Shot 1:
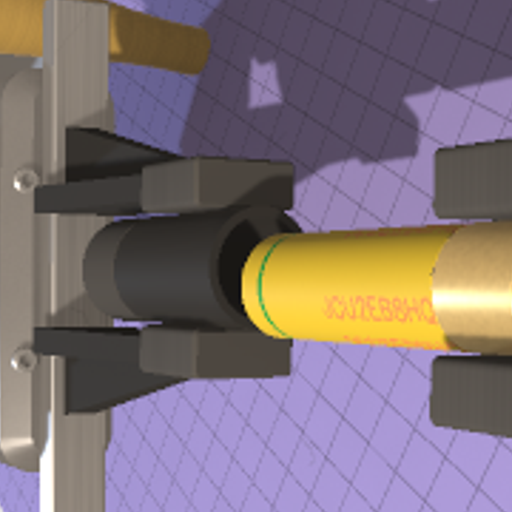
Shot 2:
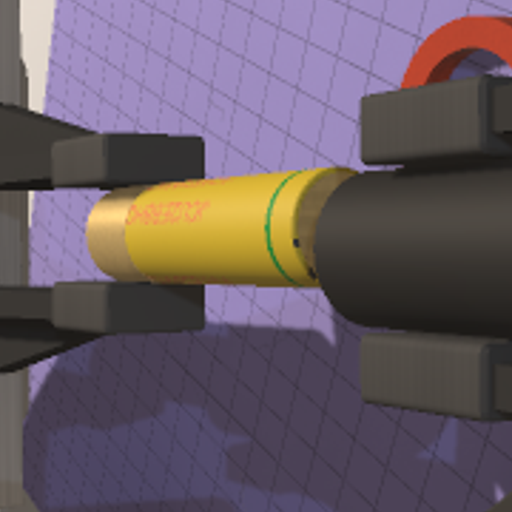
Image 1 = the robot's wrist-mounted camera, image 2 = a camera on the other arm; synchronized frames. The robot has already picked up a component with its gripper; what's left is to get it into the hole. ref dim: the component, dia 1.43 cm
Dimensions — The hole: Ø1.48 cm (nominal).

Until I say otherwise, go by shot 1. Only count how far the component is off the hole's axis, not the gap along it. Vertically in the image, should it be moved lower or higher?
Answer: Higher
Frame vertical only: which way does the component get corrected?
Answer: Toward the top
